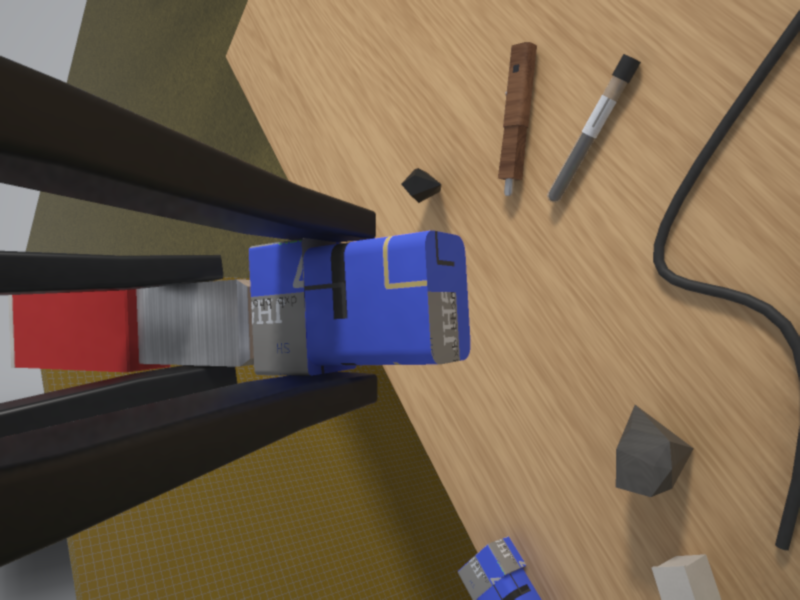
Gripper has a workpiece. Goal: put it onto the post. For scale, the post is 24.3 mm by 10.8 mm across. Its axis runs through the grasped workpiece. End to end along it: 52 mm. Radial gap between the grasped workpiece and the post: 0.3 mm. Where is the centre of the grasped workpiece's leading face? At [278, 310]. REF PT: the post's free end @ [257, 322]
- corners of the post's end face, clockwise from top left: [247, 286], [264, 286], [267, 356], [250, 358]
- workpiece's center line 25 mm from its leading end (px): [352, 304]
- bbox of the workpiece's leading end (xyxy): [247, 245, 305, 375]
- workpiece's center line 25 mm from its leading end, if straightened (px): [352, 307]
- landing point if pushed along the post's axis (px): [245, 311]

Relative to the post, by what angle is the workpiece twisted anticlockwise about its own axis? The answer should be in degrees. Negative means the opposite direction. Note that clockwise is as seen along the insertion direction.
-1

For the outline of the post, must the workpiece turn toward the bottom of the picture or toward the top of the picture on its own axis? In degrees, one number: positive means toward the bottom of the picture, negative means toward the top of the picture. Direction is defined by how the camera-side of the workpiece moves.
1

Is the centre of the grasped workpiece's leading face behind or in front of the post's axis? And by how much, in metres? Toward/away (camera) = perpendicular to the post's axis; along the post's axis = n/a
0.0045 m in front

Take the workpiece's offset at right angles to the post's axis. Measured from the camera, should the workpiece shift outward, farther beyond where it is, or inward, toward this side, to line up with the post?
Outward

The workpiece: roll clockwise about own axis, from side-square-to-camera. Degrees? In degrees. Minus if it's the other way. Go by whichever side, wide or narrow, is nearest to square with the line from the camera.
2

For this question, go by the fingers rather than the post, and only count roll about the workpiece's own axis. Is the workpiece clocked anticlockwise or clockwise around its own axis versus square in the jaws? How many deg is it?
0°

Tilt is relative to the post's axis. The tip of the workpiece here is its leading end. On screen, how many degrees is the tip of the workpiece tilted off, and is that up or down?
2°, down

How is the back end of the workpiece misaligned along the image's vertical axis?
Tilted up

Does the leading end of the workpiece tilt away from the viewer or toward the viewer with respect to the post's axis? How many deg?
0°
